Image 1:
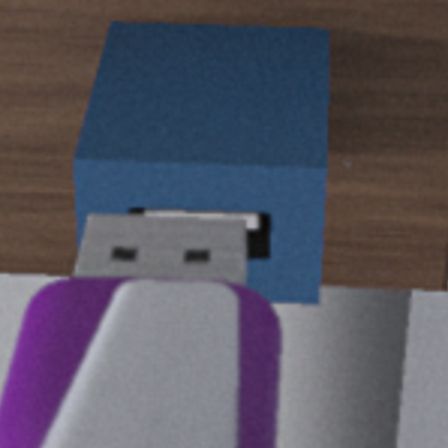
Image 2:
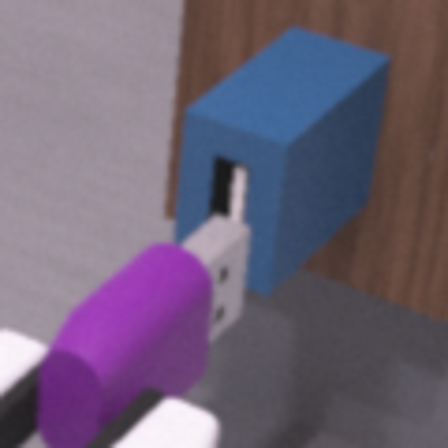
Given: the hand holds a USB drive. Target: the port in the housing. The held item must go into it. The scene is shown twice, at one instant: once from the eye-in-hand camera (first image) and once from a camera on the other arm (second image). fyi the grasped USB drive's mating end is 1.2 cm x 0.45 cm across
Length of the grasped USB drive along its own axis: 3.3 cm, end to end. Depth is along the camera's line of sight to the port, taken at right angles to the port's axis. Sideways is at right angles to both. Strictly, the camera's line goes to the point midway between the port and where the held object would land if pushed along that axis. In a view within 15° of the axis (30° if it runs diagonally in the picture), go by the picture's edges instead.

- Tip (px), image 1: [168, 240]
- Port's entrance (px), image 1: [199, 234]
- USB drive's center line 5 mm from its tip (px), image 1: [162, 276]
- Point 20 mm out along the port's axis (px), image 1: [180, 373]
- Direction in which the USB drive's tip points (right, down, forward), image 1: [0.07, -0.61, 0.79]
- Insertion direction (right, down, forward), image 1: [0.07, -0.61, 0.79]
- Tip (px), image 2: [229, 264]
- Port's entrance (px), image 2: [227, 204]
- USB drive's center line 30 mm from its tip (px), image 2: [86, 392]
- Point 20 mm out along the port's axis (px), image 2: [139, 278]
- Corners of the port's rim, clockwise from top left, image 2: [214, 154], [249, 166], [239, 253], [205, 240]
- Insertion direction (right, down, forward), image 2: [0.59, -0.46, 0.66]
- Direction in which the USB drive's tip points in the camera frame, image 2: [0.59, -0.46, 0.66]
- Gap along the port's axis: 13.3 mm
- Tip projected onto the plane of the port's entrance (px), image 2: [285, 214]
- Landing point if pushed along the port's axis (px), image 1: [182, 154]
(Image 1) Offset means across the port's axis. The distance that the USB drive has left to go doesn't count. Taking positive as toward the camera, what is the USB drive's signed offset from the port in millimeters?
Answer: +7.3 mm
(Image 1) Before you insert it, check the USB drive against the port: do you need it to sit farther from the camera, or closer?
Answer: Farther
